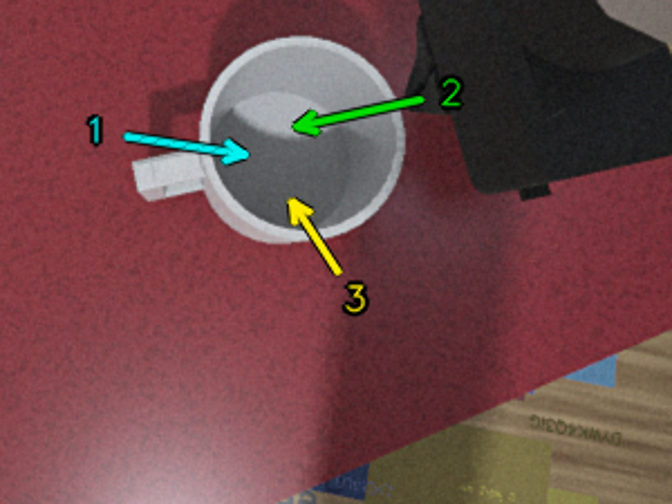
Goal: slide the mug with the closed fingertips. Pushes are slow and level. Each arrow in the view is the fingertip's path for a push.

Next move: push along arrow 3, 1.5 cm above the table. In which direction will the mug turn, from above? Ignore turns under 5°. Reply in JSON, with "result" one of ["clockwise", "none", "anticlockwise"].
{"result": "none"}
